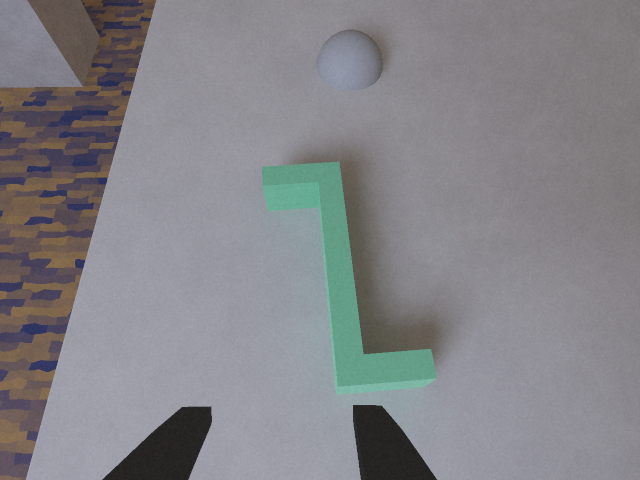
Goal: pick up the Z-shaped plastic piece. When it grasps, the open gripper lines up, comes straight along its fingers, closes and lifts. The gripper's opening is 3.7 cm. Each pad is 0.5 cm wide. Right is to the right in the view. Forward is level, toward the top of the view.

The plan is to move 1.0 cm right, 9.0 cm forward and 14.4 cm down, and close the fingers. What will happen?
A finger hits the Z-shaped plastic piece on the way in.

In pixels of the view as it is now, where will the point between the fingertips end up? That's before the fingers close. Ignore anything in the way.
(320, 286)

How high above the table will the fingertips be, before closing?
1.7 cm
